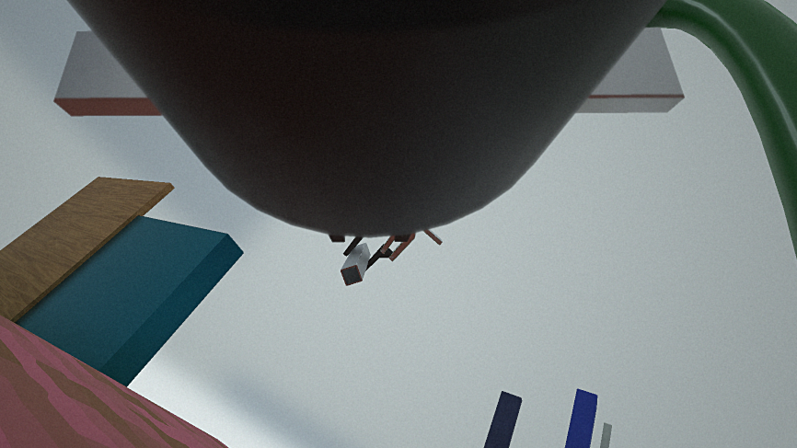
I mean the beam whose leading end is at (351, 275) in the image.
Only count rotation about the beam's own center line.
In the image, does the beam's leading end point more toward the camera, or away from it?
toward
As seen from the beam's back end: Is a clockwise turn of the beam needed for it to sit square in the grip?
yes
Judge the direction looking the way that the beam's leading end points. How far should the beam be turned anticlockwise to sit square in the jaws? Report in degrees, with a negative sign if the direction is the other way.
-30
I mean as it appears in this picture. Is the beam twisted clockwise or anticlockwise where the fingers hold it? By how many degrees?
clockwise, 30°
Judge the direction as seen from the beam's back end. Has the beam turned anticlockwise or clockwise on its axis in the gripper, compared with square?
anticlockwise
